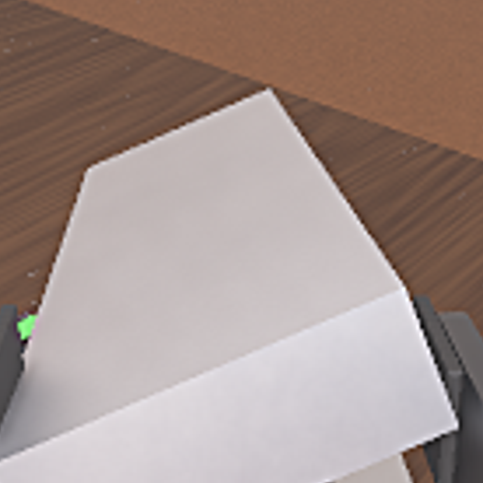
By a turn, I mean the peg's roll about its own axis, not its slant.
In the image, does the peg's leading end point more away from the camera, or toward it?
Away

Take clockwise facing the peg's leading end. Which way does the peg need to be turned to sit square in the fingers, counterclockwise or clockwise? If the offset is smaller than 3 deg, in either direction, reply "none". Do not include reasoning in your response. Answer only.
Counterclockwise
